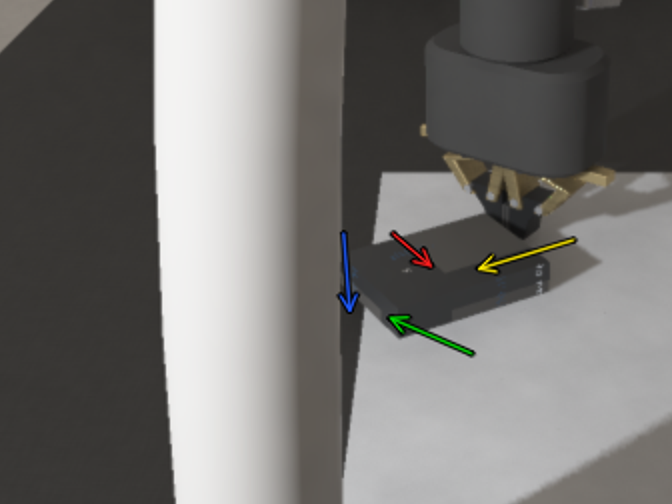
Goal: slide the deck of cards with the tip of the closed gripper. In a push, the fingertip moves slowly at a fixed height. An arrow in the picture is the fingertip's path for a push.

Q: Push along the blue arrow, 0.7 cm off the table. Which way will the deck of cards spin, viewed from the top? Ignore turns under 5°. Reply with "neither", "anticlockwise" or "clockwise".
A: anticlockwise
